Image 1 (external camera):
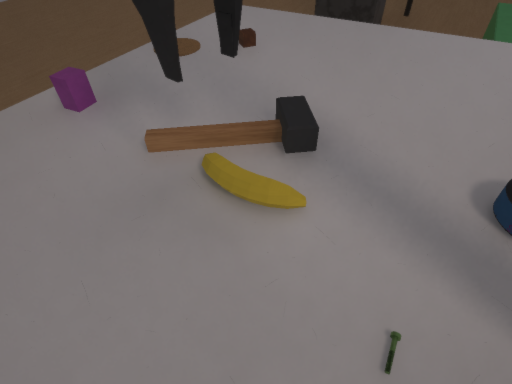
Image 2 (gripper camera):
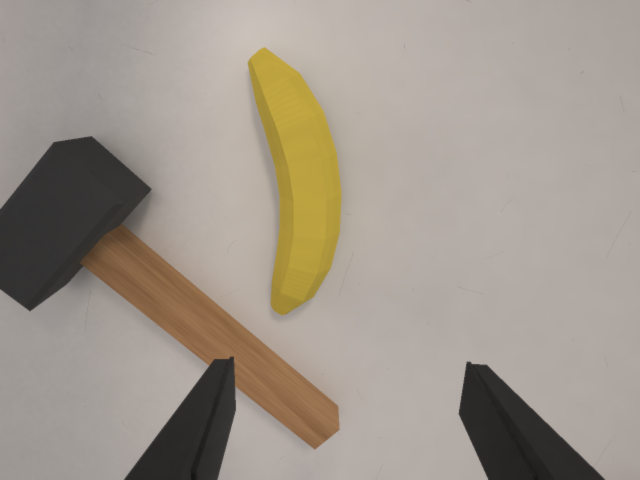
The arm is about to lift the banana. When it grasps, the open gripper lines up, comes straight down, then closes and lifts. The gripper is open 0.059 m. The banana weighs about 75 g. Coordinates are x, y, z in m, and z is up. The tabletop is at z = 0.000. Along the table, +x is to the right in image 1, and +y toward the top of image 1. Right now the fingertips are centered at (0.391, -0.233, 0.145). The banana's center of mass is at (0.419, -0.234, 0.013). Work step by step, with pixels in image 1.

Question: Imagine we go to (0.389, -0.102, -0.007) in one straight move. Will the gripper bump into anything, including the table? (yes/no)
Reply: Path of the gripper's tip: (203, 66) to (225, 131)
Height above the table: 0.145 m to -0.007 m
After 0.163 m, a finger hits the mallet at (202, 131).
Answer: yes
